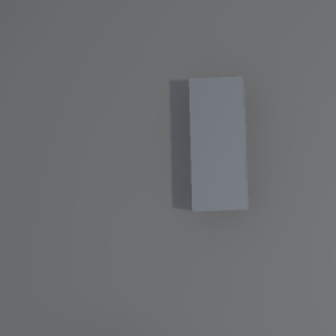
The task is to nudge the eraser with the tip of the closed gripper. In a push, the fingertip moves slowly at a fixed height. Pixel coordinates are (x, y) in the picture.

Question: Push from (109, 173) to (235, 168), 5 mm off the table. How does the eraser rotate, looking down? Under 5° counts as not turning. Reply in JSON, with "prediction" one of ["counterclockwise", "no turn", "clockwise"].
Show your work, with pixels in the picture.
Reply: In the picture, it goes mostly right.
The center of mass is at (219, 145).
The push's line passes below the center of mass.
Pushing right, below the center of mass, turns it counterclockwise.
Answer: {"prediction": "counterclockwise"}
